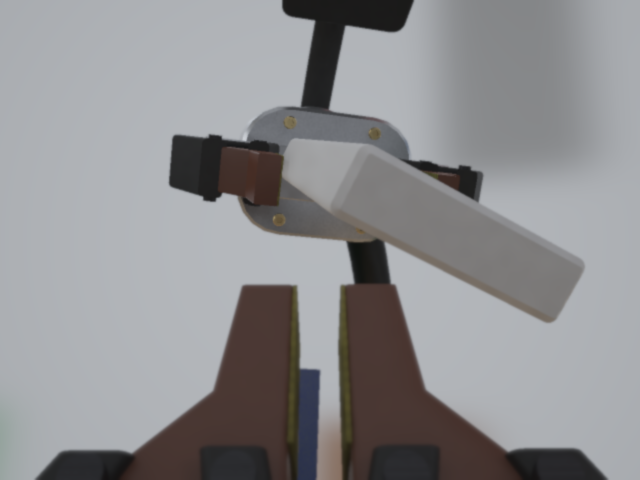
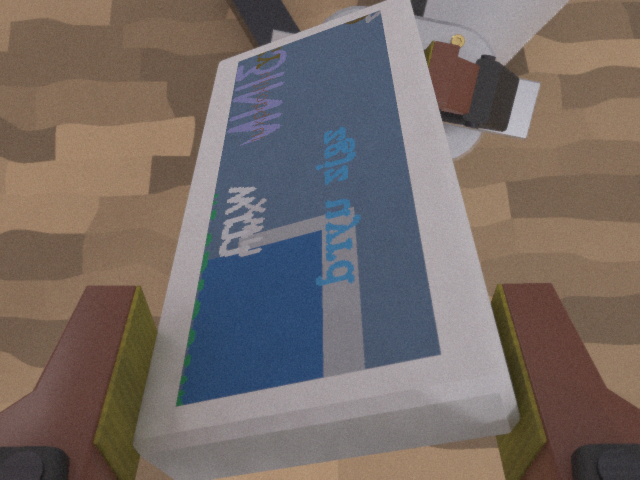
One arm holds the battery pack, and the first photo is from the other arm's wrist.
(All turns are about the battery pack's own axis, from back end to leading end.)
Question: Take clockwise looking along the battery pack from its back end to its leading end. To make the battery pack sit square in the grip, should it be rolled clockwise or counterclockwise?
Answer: clockwise

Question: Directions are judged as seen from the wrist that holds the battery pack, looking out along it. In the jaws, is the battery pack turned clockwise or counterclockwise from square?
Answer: counterclockwise

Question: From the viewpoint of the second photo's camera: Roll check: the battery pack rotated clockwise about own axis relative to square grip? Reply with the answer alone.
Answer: no

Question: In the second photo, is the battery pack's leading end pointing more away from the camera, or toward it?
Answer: away

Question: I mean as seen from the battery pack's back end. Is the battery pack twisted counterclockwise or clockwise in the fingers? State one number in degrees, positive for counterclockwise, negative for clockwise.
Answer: 20
